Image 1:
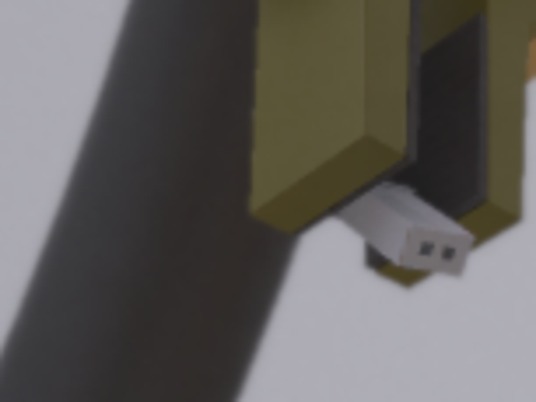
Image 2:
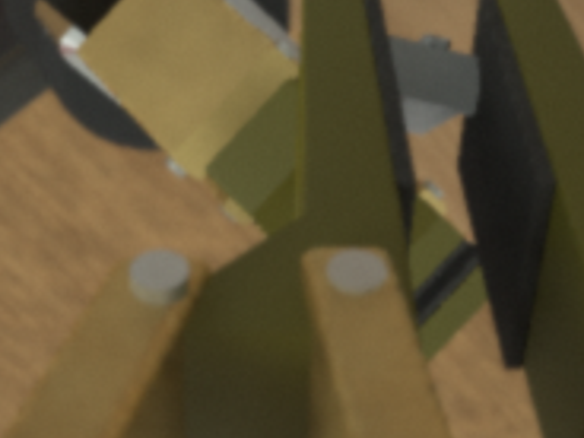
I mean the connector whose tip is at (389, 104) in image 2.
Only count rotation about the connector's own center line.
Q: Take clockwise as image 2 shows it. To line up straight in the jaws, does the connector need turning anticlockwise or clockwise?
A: anticlockwise
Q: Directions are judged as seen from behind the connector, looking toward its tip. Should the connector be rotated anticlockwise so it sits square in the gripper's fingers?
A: yes
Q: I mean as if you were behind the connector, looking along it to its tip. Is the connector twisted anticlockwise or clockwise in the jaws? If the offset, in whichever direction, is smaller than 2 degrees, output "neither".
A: clockwise
